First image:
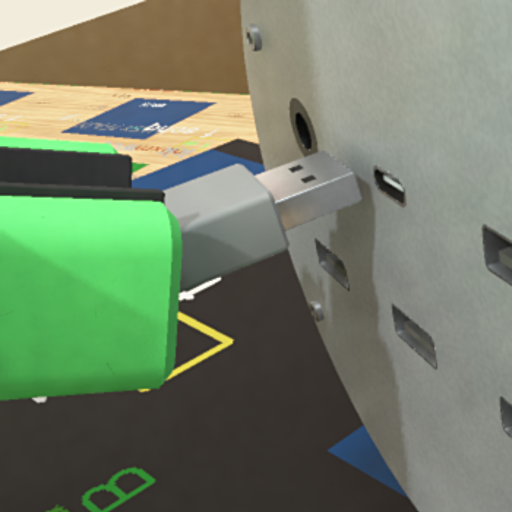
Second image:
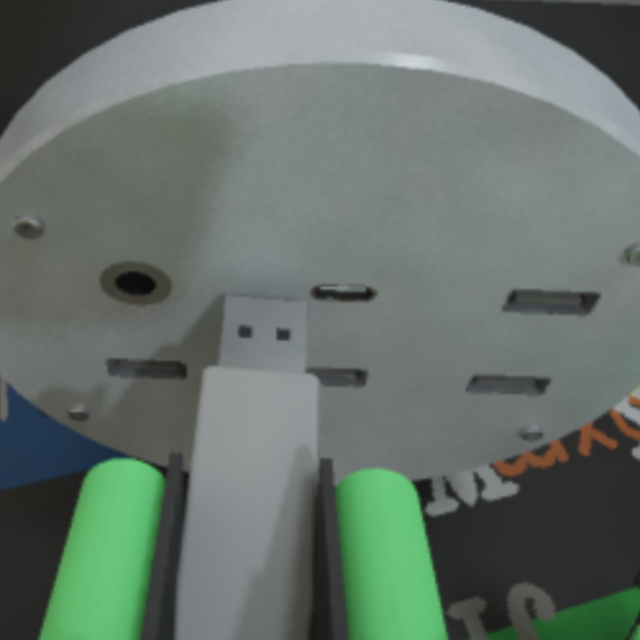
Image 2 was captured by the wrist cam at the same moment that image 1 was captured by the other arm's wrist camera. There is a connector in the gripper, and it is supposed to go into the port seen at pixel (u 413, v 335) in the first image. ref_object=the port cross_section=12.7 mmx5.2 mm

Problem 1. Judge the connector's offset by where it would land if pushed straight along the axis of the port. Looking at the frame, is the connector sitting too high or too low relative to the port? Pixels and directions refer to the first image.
Too high

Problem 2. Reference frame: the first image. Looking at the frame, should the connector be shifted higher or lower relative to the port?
Lower

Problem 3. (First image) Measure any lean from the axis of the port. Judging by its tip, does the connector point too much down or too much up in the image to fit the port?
up

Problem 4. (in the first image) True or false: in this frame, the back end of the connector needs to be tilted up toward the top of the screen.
True

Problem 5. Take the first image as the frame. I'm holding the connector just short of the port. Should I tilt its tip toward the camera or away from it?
Away from the camera.

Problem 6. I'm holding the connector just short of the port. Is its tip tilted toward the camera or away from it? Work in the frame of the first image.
Toward the camera.

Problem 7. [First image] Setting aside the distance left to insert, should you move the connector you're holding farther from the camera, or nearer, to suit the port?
Farther

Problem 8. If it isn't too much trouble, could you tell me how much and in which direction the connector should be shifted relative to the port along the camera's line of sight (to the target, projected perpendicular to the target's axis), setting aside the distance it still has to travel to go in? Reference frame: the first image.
1 mm away from the camera

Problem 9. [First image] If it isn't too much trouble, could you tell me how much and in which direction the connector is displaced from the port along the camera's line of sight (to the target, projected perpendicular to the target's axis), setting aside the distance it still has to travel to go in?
1 mm toward the camera
